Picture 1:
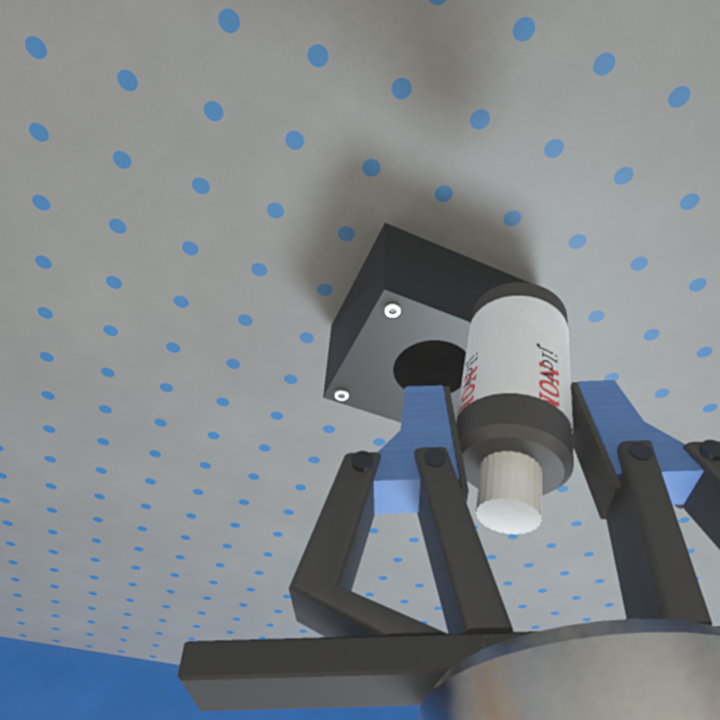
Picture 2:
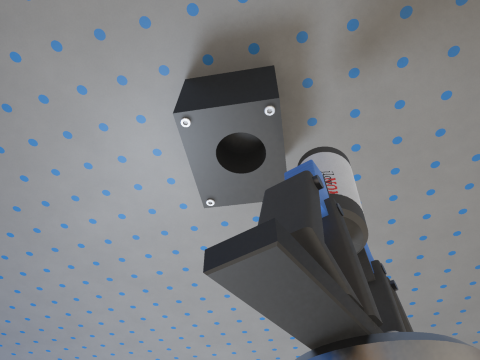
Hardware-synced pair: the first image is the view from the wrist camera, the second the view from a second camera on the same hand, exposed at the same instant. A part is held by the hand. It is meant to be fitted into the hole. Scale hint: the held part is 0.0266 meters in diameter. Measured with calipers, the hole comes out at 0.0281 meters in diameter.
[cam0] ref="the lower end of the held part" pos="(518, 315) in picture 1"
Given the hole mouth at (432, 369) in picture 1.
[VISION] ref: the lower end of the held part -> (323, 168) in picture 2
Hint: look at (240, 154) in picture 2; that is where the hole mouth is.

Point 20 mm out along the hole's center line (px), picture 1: (436, 411)
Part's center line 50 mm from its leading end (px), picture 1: (511, 452)
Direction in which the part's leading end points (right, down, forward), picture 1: [0.23, -0.68, 0.70]
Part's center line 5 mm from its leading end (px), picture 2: (323, 173)
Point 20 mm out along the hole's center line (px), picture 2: (240, 176)
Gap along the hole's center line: 16 mm
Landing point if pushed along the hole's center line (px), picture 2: (318, 150)
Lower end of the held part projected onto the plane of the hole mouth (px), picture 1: (510, 284)
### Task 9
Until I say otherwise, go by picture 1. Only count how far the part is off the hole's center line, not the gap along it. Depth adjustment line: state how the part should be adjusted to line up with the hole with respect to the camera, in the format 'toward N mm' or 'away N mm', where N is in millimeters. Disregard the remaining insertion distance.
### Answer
away 31 mm
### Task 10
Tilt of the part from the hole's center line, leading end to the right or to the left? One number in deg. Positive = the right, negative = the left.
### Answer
+11
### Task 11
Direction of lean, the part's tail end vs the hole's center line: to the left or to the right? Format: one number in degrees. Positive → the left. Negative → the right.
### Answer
+11
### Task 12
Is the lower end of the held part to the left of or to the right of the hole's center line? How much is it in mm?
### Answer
Right, 30 mm
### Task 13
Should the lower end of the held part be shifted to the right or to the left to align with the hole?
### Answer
Left
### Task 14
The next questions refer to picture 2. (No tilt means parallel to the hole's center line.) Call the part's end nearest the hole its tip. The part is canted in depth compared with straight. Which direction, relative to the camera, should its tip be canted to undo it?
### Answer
Toward the camera
